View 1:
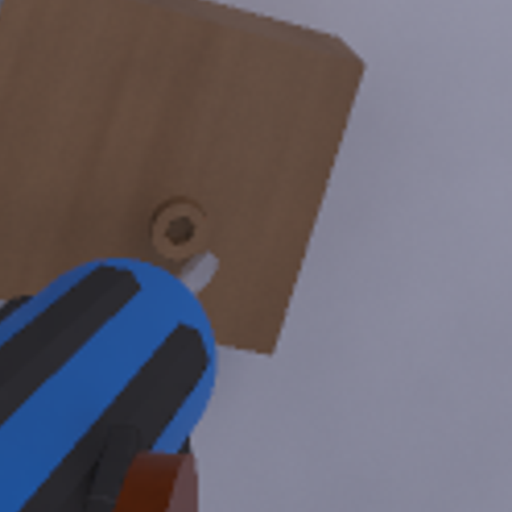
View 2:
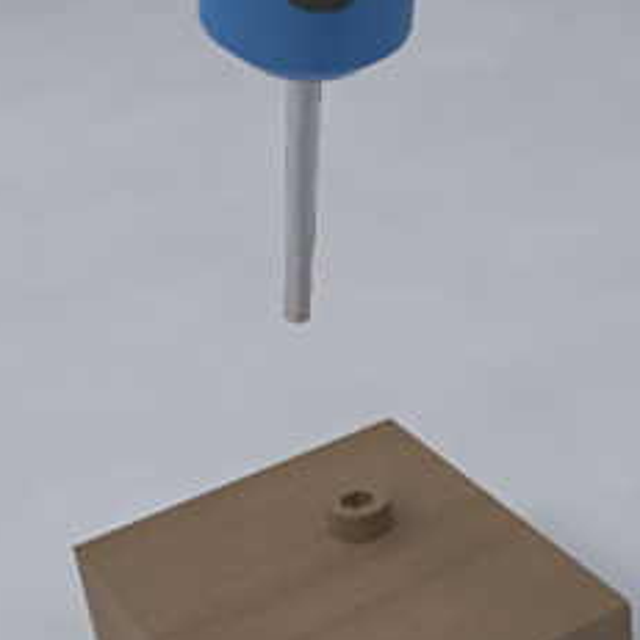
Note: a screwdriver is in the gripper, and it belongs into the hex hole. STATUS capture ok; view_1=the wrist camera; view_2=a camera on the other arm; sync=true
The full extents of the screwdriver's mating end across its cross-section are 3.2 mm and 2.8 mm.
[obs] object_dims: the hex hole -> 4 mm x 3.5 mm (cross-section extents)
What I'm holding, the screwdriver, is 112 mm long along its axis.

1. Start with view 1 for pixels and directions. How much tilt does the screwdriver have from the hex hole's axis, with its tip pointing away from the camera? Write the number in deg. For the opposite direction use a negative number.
+9
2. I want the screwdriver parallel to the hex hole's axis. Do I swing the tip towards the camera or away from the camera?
Towards
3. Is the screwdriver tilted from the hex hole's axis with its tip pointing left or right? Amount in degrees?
16 degrees right
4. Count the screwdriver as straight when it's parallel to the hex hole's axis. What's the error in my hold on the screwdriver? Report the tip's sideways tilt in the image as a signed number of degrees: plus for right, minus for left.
16°
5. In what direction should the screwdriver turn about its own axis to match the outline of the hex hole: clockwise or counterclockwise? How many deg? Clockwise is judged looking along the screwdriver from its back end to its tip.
Hard to tell from this view: somewhere between 5 degrees clockwise and 28 degrees counterclockwise. A closer look or another angle would help.
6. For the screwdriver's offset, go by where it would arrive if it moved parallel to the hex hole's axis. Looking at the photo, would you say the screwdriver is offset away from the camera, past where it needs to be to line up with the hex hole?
No
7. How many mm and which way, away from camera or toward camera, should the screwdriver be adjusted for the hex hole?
3.1 mm away from the camera.
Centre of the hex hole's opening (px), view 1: (180, 231)
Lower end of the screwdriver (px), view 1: (205, 264)
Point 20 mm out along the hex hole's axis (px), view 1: (191, 279)
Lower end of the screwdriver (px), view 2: (297, 316)
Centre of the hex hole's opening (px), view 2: (357, 498)
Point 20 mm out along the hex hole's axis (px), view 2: (334, 348)
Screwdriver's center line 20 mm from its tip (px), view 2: (301, 170)
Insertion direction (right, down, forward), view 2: [0.06, 0.88, 0.47]
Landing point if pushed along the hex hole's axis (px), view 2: (328, 509)
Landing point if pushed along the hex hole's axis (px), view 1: (190, 205)
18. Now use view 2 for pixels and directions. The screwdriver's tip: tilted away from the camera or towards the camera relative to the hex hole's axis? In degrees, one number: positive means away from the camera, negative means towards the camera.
+17
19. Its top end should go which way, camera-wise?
Away from the camera.
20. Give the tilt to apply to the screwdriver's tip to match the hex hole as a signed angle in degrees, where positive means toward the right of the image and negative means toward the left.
+8°
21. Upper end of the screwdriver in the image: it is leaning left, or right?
right
